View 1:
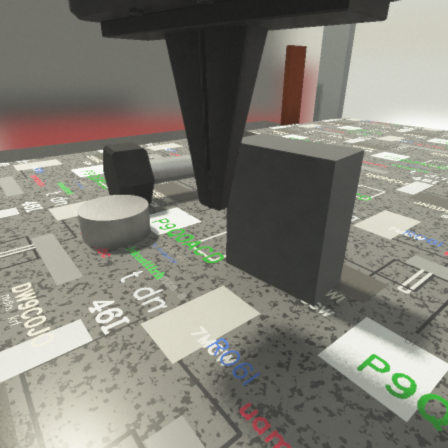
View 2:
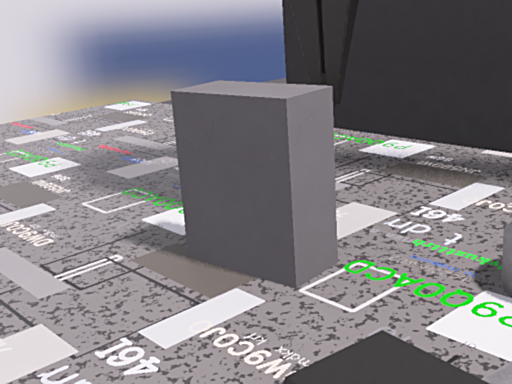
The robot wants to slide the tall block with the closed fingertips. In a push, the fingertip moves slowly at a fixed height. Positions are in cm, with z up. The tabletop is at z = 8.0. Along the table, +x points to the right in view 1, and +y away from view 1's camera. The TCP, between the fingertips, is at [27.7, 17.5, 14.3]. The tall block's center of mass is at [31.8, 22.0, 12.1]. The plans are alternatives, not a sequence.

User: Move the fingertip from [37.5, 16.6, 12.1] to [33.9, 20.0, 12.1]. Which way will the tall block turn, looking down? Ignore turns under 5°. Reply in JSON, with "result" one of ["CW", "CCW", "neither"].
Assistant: {"result": "neither"}

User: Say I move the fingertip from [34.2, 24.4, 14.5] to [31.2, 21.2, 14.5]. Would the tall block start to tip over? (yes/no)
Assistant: yes

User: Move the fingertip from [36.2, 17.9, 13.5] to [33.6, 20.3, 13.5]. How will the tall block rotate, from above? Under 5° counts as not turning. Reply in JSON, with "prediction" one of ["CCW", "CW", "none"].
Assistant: {"prediction": "none"}

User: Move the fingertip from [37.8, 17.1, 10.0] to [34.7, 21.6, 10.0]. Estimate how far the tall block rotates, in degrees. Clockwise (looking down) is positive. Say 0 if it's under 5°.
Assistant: -21

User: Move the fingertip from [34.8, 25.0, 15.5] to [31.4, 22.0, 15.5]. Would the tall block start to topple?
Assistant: Yes

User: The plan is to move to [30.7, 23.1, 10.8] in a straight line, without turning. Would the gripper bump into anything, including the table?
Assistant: Yes.

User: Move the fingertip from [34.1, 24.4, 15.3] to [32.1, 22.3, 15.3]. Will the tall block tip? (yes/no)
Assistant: yes

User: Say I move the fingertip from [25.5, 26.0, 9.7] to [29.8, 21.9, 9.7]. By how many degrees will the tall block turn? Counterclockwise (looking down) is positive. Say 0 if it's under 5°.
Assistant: 23

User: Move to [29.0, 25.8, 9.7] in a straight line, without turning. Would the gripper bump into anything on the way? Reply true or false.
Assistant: true

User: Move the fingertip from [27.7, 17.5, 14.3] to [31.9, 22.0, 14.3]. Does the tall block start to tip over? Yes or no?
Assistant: Yes
